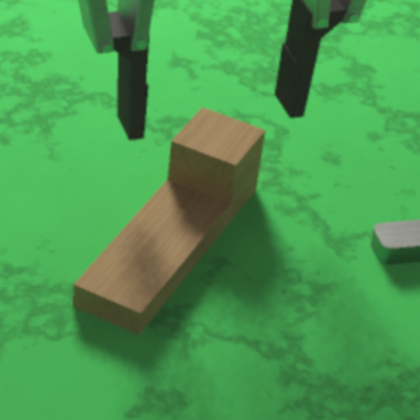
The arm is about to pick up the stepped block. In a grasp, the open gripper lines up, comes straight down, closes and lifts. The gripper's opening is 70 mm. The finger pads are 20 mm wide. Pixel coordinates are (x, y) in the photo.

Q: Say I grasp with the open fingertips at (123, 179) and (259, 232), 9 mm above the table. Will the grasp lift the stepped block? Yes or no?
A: Yes
